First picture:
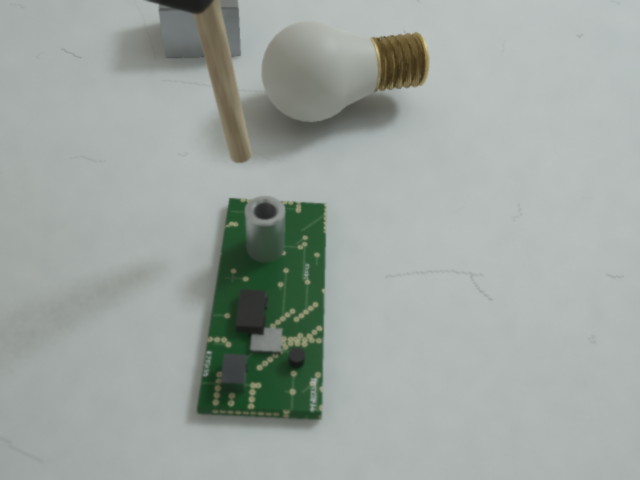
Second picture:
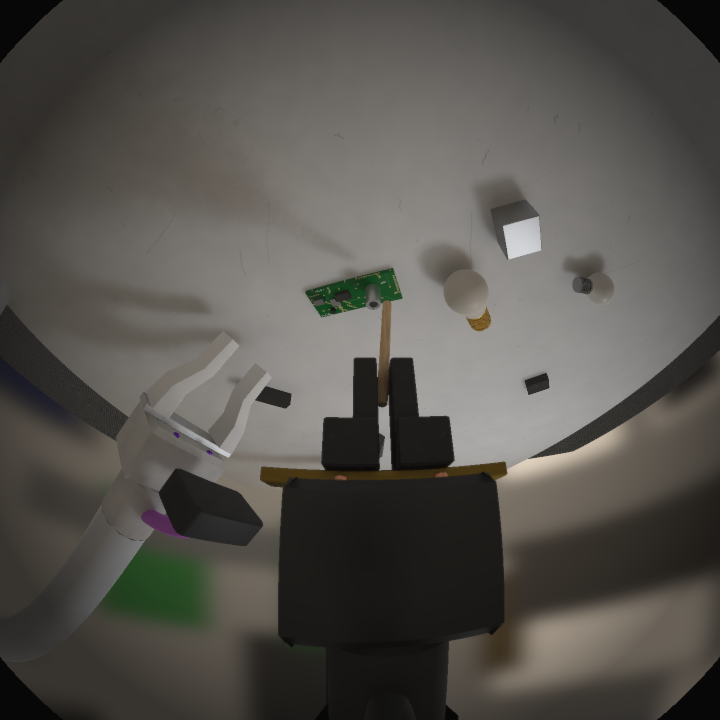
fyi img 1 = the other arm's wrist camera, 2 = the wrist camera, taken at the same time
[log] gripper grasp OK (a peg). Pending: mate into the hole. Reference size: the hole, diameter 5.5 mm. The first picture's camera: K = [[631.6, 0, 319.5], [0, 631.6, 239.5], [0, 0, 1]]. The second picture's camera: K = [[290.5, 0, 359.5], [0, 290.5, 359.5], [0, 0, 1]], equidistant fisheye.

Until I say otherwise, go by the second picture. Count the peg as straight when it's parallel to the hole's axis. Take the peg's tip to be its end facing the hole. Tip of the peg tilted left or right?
Right
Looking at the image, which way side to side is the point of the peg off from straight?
Right
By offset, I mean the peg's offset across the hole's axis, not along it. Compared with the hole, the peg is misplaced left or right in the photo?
Right
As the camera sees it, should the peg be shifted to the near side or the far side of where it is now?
the far side
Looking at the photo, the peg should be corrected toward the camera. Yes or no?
No
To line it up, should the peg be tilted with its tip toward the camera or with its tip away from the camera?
Tilt it 6° with its tip toward the camera.
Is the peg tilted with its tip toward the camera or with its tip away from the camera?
It's tilted 6° with its tip away from the camera.
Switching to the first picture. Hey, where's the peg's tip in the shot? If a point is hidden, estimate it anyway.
(241, 156)
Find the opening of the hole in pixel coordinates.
(265, 209)
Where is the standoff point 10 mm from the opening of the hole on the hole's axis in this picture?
(264, 180)
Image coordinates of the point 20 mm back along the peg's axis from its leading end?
(226, 92)
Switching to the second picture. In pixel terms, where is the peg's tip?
(387, 303)
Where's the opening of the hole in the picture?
(373, 305)
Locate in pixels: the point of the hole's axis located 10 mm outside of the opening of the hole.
(374, 316)
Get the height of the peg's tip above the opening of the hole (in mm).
7.3
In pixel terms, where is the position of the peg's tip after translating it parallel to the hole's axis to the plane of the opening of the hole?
(386, 294)
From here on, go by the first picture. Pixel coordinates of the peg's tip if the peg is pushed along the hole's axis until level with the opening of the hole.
(242, 177)
